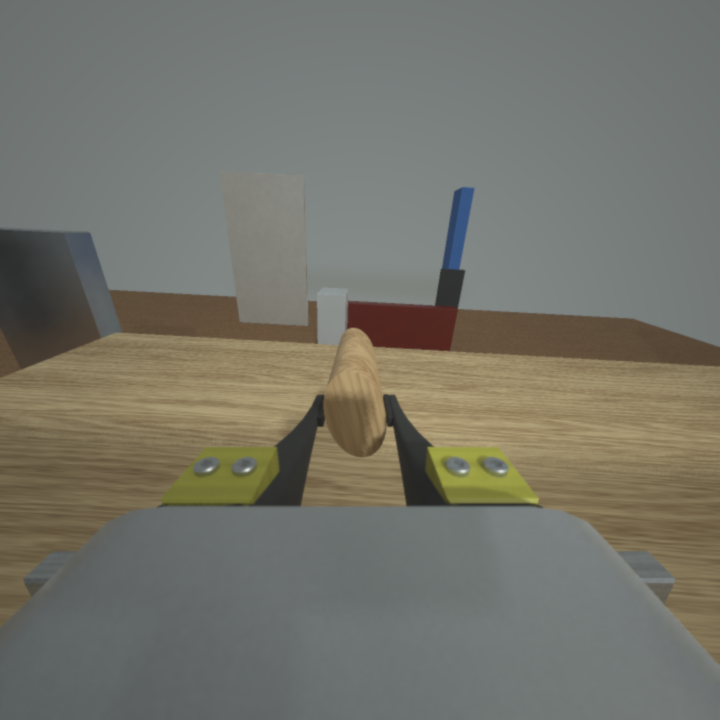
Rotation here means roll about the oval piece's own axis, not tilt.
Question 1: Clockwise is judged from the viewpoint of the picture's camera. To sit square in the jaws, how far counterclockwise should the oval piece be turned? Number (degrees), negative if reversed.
-13
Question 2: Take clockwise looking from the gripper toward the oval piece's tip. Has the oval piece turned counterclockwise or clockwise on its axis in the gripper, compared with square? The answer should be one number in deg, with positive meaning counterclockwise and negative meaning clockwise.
+13
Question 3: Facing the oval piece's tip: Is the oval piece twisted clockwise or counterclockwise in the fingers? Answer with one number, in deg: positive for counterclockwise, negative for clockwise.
-13
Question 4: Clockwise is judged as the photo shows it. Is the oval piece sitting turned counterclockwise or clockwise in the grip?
counterclockwise
